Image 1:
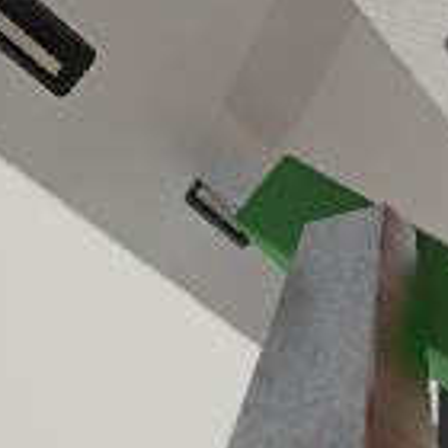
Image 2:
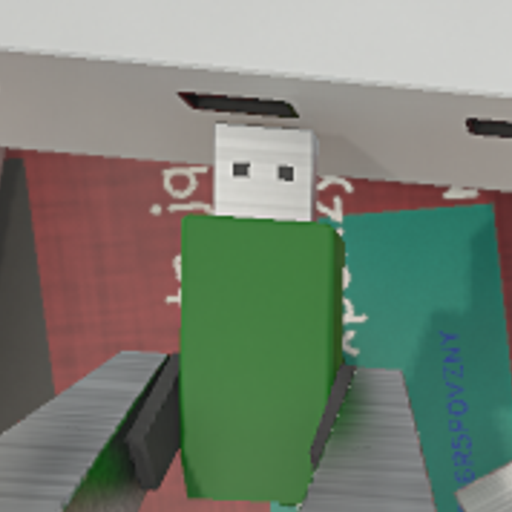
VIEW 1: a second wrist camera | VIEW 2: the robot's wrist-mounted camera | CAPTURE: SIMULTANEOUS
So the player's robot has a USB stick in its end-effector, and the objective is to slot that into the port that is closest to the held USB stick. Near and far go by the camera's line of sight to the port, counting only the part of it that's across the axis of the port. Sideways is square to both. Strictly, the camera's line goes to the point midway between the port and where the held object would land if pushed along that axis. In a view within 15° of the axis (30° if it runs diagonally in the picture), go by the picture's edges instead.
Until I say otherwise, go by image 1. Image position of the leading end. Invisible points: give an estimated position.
(236, 188)
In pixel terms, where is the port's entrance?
(229, 205)
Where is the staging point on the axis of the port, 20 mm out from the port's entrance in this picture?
(334, 276)
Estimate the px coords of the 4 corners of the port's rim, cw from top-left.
(213, 165), (267, 213), (244, 243), (188, 197)
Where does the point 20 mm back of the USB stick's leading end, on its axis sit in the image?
(343, 255)
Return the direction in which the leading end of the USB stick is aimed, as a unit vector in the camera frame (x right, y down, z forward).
[-0.66, -0.39, 0.64]
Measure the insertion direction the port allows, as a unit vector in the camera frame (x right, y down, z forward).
[-0.67, -0.41, 0.62]
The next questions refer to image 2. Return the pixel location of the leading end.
(267, 130)
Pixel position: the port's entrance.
(239, 105)
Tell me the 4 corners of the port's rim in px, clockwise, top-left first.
(183, 93), (284, 103), (293, 116), (195, 107)
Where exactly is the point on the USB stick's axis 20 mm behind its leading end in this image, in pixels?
(265, 289)
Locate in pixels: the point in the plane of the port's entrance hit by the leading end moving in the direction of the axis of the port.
(268, 112)
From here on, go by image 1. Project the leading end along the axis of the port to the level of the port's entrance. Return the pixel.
(224, 181)
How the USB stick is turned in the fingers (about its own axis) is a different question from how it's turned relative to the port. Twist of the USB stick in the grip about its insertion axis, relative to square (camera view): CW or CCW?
CW
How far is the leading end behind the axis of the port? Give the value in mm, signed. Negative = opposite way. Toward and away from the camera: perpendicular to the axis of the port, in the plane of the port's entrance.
-3
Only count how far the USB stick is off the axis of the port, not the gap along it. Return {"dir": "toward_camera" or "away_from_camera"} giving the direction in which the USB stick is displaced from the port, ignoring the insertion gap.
{"dir": "toward_camera"}
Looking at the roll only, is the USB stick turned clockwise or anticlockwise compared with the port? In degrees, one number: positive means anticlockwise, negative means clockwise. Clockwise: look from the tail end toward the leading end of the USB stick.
-3
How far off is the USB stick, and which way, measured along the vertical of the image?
2 mm toward the top
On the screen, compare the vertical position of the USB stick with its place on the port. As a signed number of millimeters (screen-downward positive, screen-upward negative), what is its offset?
-2 mm
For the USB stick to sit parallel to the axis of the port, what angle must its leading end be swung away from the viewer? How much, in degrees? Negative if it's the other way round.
-1
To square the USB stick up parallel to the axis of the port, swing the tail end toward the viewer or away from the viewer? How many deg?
1° away
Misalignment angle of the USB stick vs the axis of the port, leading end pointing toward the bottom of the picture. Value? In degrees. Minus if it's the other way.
1
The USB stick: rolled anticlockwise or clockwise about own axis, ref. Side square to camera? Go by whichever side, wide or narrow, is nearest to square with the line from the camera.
clockwise
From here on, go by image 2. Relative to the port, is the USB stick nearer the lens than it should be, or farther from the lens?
Farther
